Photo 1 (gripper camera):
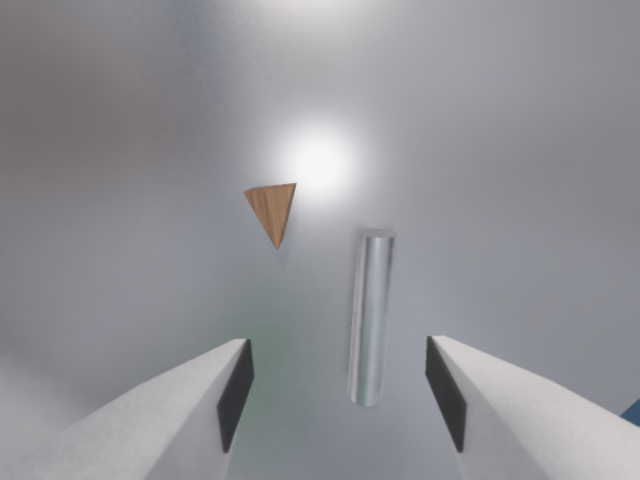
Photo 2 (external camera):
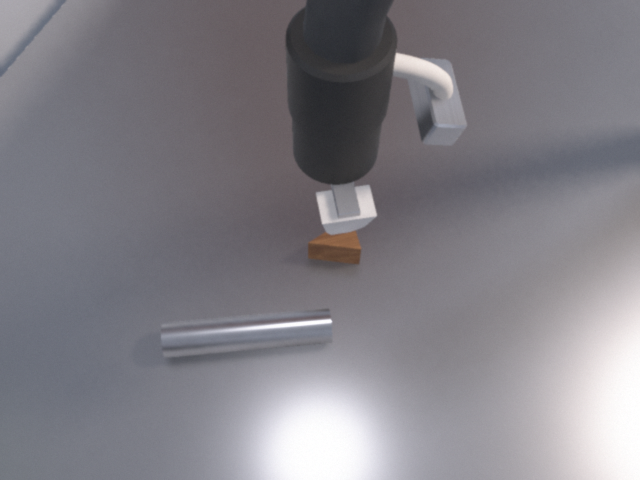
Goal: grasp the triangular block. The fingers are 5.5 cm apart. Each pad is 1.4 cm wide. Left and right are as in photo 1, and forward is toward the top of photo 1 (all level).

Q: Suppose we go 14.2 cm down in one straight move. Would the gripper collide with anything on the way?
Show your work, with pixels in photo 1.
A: Path of the gripper's tip: (338, 356) to (334, 240)
Height above the table: 19.3 cm to 5.1 cm
Nothing is in the way.
Answer: No
